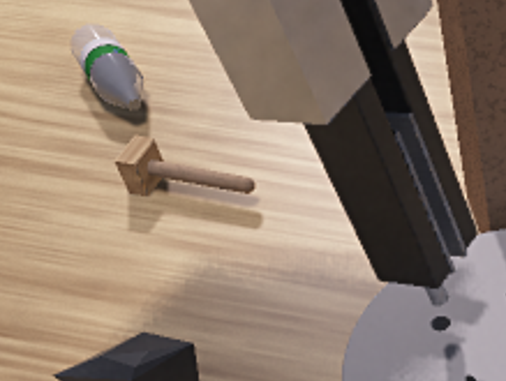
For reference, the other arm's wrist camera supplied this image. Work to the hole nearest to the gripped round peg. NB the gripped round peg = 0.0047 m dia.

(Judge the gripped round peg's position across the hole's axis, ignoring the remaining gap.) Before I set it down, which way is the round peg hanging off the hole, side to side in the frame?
Right
